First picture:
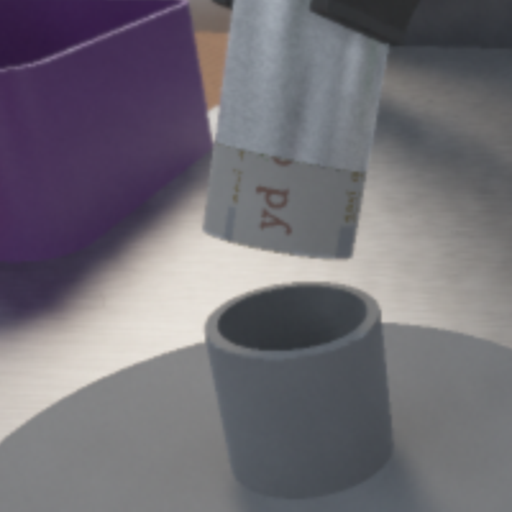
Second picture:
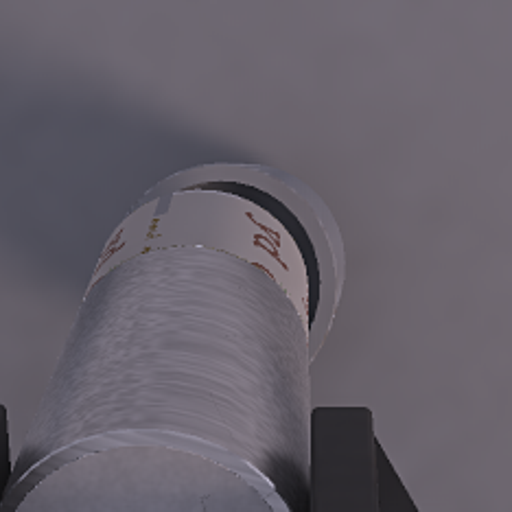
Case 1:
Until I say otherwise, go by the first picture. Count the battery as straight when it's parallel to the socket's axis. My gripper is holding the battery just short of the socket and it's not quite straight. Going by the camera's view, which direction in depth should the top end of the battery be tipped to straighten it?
Toward the camera
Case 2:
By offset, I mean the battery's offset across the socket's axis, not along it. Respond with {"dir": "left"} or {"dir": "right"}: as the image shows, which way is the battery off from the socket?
{"dir": "left"}
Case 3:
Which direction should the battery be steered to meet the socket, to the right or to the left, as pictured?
It should be steered to the right.
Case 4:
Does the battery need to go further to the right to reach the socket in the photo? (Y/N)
Y
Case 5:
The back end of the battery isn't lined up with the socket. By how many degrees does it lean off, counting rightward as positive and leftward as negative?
+16°
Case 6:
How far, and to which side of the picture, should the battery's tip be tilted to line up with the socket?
16° to the right
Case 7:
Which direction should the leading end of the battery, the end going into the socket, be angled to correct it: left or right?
right
